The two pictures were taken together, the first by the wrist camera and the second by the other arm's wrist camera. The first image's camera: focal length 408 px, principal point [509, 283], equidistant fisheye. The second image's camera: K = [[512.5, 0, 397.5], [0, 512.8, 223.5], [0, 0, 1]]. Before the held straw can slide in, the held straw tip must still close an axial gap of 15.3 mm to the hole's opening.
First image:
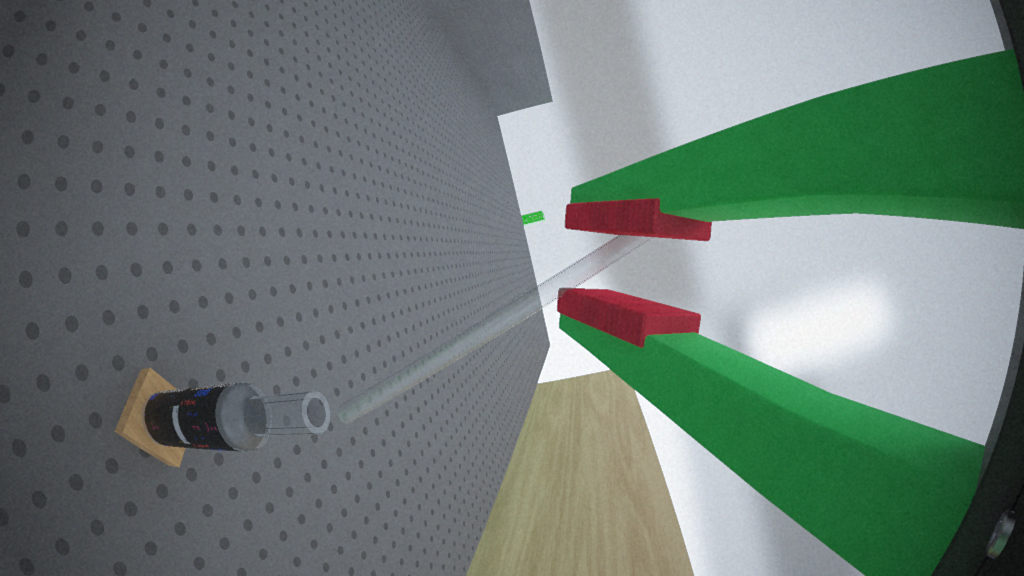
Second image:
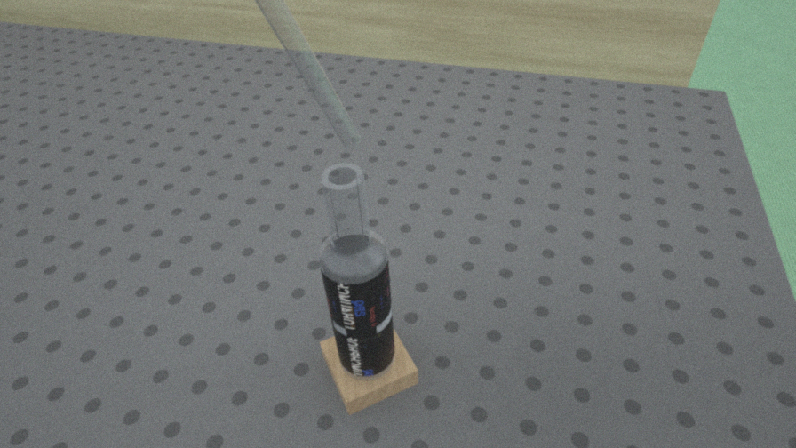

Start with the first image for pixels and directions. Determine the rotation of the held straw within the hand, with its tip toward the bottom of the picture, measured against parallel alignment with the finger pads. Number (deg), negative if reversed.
36
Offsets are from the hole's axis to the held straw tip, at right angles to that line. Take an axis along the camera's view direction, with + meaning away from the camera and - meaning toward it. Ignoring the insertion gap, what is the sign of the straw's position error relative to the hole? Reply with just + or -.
-
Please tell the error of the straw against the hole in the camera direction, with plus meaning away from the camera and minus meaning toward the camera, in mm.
-5.0 mm
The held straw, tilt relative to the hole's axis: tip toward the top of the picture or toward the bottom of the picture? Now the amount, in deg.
Down, 21 deg
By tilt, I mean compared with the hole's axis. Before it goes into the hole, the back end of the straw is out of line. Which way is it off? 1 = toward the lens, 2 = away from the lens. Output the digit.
2
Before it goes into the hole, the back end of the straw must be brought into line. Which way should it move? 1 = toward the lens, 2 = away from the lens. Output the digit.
1
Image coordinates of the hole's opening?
[316, 412]
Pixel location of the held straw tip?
[343, 414]
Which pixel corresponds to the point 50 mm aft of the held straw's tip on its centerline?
[478, 334]
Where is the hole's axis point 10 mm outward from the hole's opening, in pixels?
[339, 410]
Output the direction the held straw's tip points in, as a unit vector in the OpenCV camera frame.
[-0.85, 0.52, 0.01]
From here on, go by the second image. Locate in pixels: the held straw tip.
[351, 141]
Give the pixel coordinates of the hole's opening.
[342, 176]
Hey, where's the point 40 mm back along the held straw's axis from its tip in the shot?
[295, 43]
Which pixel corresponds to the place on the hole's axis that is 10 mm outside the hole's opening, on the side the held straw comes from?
[338, 152]
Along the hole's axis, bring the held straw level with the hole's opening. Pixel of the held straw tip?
[356, 178]
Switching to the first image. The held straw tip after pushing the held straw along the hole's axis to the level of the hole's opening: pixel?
[307, 417]
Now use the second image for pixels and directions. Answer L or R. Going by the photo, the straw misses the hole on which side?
R
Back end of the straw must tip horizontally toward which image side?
Right
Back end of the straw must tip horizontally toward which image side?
Right
